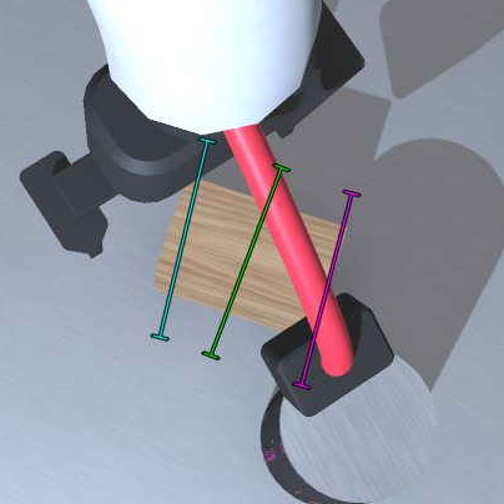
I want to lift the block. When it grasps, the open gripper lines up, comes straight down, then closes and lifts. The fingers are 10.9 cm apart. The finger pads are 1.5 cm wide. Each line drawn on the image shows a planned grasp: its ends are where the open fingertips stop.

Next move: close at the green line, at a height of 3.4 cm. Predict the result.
It's held firmly, and lifts cleanly.
